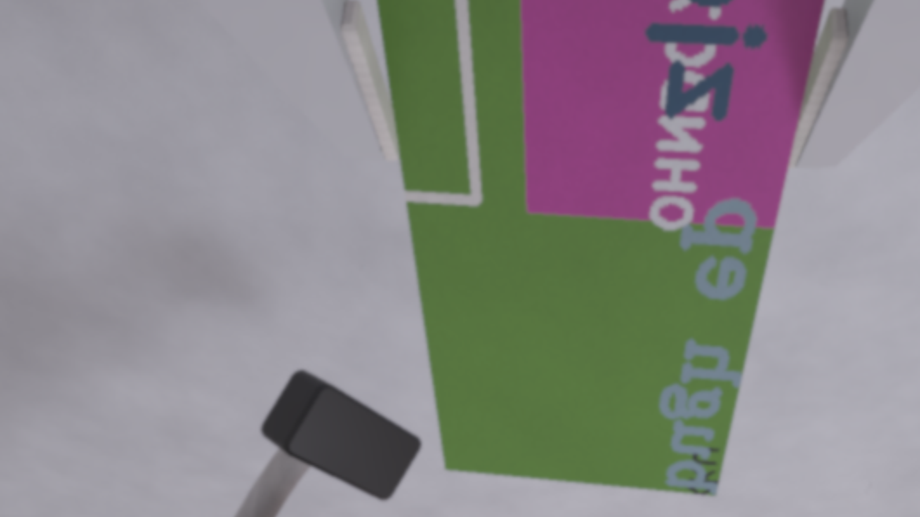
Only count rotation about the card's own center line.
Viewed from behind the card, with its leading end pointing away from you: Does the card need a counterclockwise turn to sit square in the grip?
Yes

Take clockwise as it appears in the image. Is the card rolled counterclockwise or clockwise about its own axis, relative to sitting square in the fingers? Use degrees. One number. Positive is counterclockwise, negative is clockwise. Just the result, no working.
-5

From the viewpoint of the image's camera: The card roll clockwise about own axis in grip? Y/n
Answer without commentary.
Yes
